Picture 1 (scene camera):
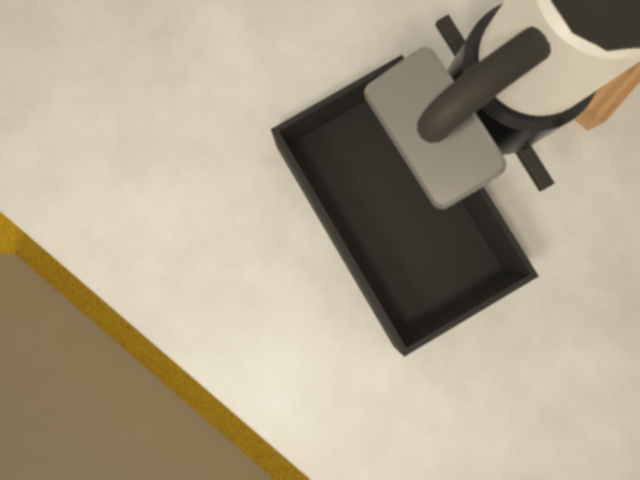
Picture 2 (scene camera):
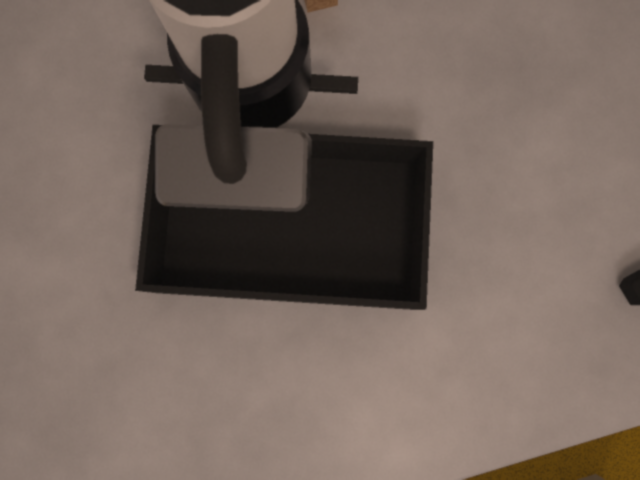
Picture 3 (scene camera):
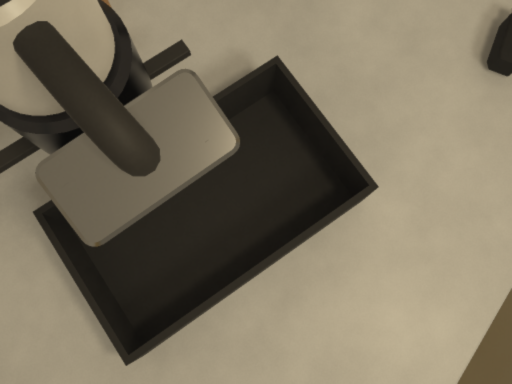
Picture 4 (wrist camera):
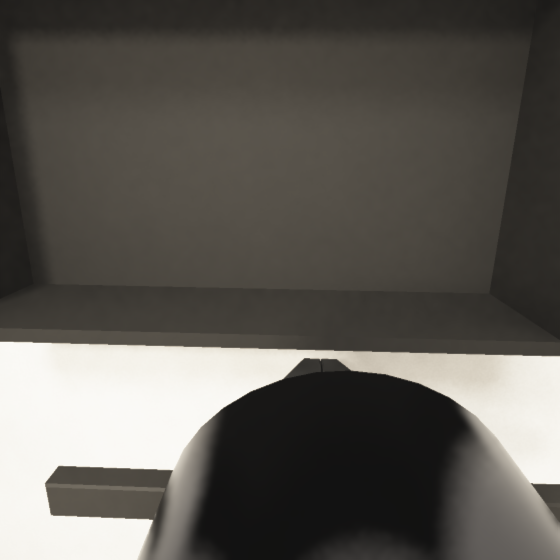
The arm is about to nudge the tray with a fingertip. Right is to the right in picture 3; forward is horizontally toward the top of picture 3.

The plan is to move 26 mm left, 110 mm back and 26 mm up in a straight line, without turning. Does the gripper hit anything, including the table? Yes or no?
Yes
